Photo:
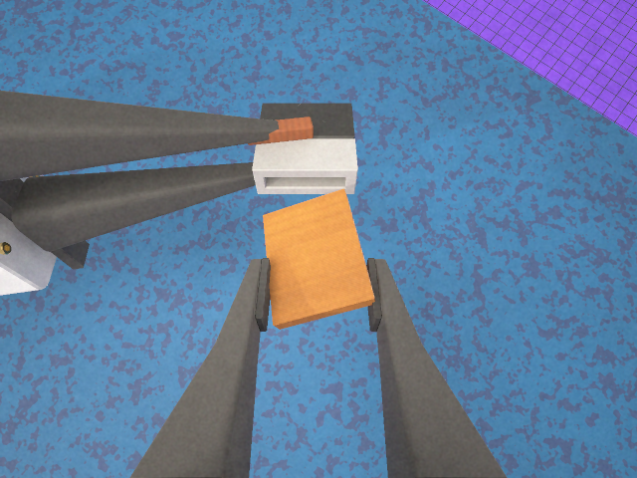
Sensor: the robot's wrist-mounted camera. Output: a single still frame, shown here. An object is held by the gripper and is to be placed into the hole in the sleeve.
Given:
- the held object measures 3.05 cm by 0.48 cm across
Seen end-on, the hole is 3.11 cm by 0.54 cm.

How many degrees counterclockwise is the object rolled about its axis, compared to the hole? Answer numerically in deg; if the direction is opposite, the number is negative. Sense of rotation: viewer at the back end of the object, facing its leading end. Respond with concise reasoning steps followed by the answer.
Across its leading end, its midline runs from (265, 218) to (345, 192)
Matched to the hole, that would run from (262, 211) to (346, 200)
So it's rolled about 17° counterclockwise
Answer: 17
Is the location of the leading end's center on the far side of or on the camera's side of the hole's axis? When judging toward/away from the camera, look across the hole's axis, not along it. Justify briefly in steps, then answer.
Leading end at (304, 205), hole at (305, 183)
Gap along the axis ≈ 14.1 mm
Pushed straight in, it lands at (305, 176)
Its miss has a component of 6.2 px towards the camera
Scale that way ≈ 1.83 px/mm
Offset = 6.2 / 1.83 = 3.4 mm
Answer: camera's side
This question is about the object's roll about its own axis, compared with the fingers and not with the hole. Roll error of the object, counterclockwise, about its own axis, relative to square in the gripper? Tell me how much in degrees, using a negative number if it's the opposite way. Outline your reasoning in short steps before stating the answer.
Across its leading end, its midline runs from (265, 218) to (345, 192)
Square in the fingers, that would run from (262, 211) to (346, 200)
So it's rolled about 17° counterclockwise
Answer: 17
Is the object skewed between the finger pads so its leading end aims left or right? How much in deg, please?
9° left
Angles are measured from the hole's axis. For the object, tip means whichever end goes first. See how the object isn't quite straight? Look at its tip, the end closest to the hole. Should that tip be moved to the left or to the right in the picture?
Right
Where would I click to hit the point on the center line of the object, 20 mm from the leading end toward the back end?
(313, 253)
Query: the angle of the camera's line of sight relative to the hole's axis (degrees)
47
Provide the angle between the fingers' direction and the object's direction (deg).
11
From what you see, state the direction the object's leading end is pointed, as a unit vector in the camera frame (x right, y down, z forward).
[-0.16, -0.83, 0.54]
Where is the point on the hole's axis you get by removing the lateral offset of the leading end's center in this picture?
(304, 211)
